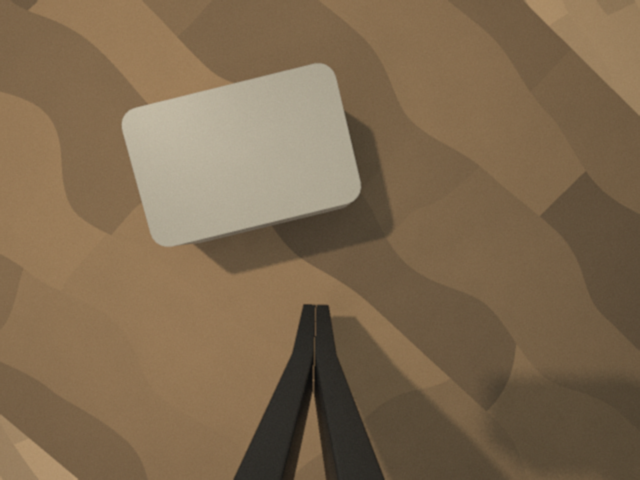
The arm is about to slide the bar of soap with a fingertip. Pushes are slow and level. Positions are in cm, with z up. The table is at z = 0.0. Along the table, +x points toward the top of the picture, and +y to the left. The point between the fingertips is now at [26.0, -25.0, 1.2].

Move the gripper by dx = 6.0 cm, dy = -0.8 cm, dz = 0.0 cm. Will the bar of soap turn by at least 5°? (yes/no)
yes
